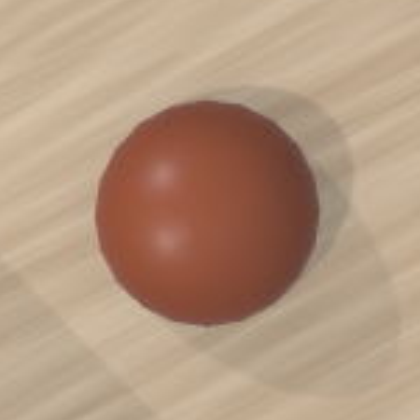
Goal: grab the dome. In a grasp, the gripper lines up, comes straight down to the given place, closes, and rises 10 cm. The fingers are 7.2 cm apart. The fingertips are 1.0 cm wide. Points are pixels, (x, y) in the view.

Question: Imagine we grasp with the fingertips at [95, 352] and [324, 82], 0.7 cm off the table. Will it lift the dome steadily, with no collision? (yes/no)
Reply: yes
